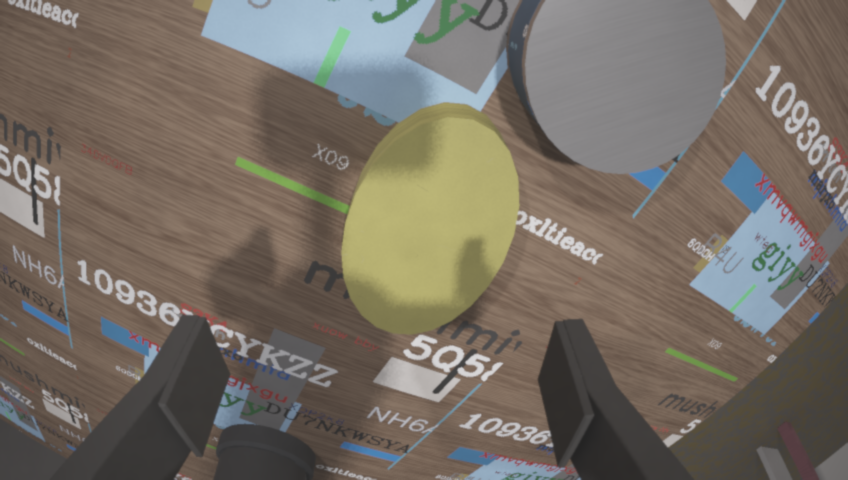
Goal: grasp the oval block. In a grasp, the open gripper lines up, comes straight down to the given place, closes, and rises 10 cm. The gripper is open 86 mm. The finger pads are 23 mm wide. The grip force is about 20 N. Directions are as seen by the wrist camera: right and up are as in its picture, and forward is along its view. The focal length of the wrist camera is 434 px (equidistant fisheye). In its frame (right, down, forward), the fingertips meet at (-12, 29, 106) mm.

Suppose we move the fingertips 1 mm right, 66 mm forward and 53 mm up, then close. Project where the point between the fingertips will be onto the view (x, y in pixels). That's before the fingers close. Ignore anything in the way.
(396, 179)

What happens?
The fingers miss it, and close on air.
